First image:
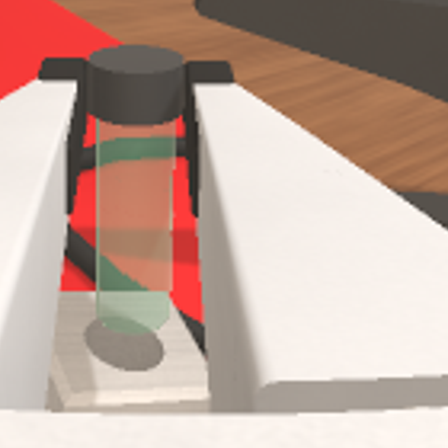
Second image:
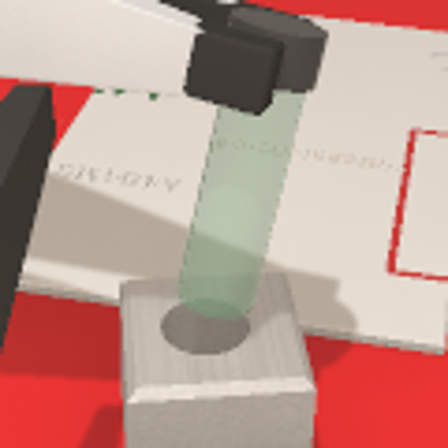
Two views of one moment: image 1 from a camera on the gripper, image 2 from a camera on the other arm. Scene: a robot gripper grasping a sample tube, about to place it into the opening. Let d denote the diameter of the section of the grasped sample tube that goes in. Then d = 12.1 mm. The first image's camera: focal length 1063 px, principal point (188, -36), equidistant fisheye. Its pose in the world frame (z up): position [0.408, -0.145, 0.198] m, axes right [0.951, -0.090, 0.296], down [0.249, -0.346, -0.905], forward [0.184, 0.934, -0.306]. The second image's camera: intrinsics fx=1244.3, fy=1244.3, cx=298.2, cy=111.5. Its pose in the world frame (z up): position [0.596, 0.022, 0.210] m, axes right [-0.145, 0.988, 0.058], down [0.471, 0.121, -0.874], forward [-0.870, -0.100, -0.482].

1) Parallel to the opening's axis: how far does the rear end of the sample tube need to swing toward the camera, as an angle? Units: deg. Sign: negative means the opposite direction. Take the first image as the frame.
4
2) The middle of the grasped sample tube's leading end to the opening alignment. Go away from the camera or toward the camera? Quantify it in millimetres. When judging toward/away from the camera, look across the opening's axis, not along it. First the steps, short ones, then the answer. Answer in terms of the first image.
The first image: tip at (133, 317), opening at (124, 343)
The second image: tip at (213, 302), opening at (205, 326)
Let g be the gap along the axis, d the offset away from the first image's camera, and s the offset to the right in the first image
s ≈ -0.1 mm
In the first image it looks 4.7 mm out along the axis: 0.79 g + 0.62 d = 4.7
In the second image it looks 1.2 mm across the axis (right is positive): 0.9 d - 0.44 s = 1.2
Solving: g = 4.9 mm, d = 1.3 mm
Answer: 1.3 mm toward
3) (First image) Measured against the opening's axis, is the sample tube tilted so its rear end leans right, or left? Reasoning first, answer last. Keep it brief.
Tip at (133, 317)
30 mm back along its center line: (135, 151)
If it were straight, that would be at (186, 169)
The difference has a component of 55.0 px left
At about 6.51 px/mm, that's 55.0 / 6.51 = 8.4 mm
Its rear end leans asin(8.4 / 30) = 16° that way, so its tip points right
Answer: Left
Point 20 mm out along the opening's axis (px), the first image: (158, 250)
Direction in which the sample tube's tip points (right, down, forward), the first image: [-0.03, 0.98, 0.21]
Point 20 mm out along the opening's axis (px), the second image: (208, 219)
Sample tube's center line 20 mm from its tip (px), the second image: (242, 183)
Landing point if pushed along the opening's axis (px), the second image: (213, 328)
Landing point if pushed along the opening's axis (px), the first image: (125, 338)
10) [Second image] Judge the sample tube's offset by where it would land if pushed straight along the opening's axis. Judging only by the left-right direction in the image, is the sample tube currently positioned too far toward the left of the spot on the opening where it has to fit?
No
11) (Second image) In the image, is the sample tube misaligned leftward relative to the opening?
No
